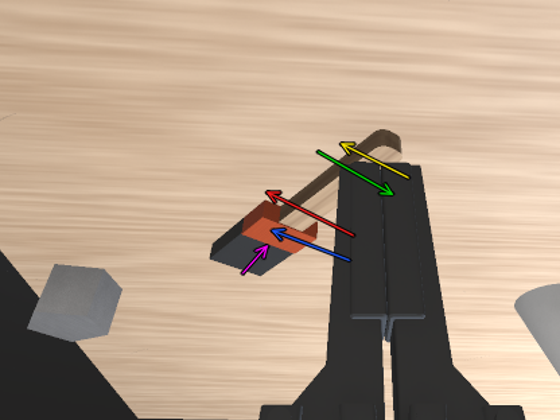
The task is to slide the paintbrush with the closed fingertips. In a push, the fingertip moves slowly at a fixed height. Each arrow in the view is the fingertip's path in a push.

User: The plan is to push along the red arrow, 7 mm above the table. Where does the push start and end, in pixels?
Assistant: From (353, 235) to (267, 192)

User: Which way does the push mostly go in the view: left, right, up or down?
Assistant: left

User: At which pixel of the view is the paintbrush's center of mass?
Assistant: (291, 219)

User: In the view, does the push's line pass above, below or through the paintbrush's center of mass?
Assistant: Above it

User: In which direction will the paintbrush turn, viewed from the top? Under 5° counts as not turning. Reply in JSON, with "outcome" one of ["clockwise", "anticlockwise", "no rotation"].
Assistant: {"outcome": "anticlockwise"}
